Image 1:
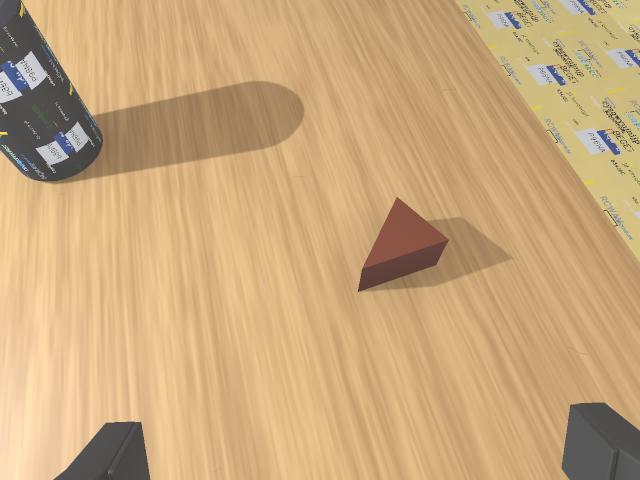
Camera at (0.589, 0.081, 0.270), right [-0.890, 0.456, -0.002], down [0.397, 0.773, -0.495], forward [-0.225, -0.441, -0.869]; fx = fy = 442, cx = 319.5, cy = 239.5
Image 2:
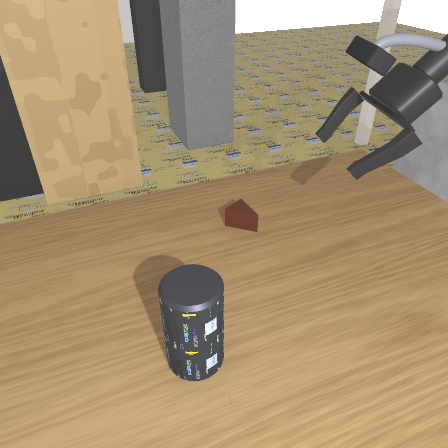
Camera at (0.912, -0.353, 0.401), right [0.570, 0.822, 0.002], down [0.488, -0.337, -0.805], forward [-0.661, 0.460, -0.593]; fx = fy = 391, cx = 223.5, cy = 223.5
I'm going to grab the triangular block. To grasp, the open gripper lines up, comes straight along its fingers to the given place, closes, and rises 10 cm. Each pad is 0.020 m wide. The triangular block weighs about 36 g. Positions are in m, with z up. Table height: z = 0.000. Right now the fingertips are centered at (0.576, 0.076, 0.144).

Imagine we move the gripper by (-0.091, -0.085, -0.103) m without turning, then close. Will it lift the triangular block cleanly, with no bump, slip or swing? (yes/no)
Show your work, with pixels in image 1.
Open fingertips: (316, 246) and (499, 240)
Their height above the table: 0.041 m
Way in: clear.
The fingers overlap it by 0.002 m from their tips.
They meet a corner or a slope.
That's too steep for friction to hold.
Answer: no
